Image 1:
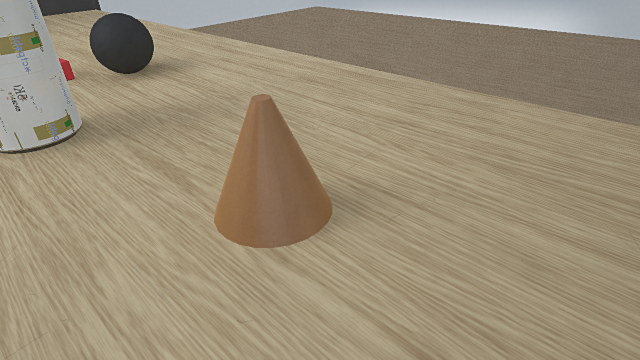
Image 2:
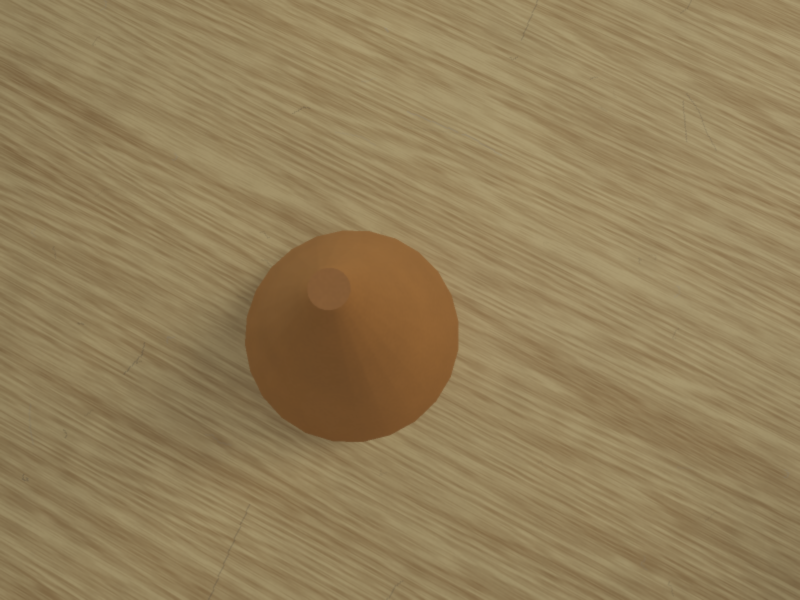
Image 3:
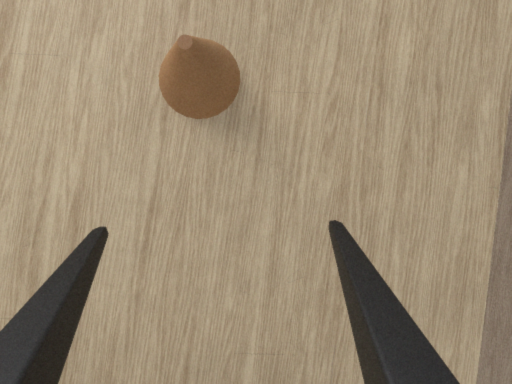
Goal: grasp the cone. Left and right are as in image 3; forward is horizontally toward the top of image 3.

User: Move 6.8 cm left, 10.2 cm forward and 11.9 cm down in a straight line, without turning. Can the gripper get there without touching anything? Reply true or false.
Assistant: false
